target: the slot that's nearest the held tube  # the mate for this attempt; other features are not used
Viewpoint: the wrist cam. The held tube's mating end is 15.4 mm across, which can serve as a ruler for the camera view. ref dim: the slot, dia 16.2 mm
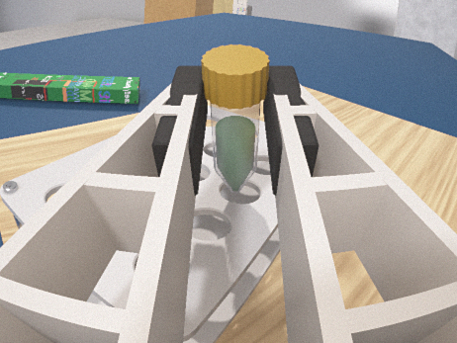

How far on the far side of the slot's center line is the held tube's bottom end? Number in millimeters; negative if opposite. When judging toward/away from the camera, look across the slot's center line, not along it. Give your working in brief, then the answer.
Tip at (235, 189), slot at (240, 190)
Gap along the axis ≈ 2.3 mm
Pushed straight in, it lands at (234, 194)
Its miss has a component of 4.2 px toward the camera
Scale that way ≈ 1.5 px/mm
Offset = 4.2 / 1.5 = 2.8 mm
Answer: -2.8

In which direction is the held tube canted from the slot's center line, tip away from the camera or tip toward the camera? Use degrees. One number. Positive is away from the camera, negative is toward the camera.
14

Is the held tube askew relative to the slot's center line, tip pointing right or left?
Right
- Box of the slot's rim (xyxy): [219, 178, 261, 203]
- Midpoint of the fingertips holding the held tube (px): (235, 90)
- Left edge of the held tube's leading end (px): (230, 189)
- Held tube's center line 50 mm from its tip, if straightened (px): (248, 62)
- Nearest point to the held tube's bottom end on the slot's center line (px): (241, 185)
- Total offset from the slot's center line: 3.5 mm
